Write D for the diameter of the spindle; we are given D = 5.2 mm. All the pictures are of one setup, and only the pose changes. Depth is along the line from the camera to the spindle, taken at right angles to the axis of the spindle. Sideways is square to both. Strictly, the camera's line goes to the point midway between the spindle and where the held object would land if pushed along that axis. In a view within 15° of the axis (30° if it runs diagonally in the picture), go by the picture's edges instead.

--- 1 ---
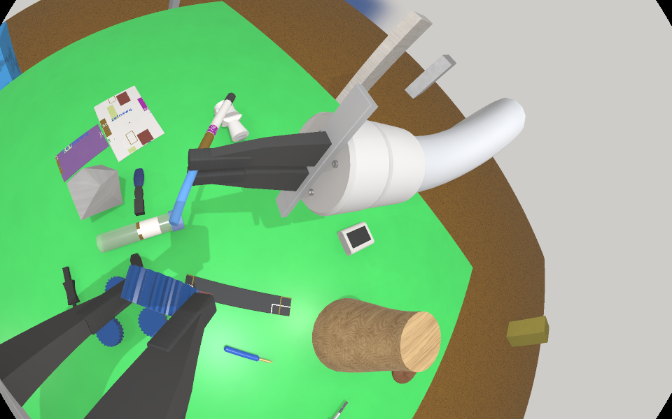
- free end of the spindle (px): (173, 223)
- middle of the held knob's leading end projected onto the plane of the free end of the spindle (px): (179, 225)
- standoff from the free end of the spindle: 27.3 mm

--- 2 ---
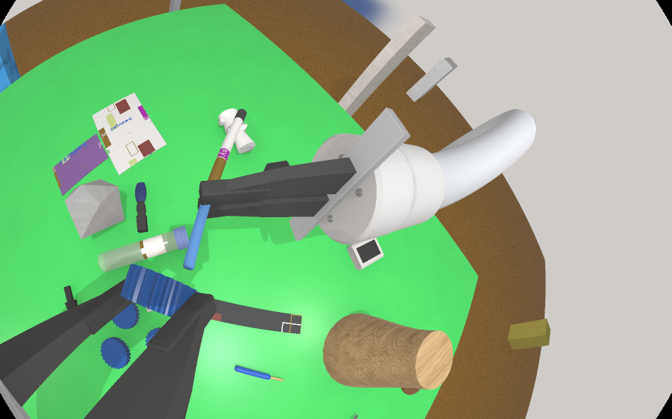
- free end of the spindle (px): (188, 268)
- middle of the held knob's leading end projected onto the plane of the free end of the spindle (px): (168, 265)
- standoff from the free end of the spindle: 7.0 mm
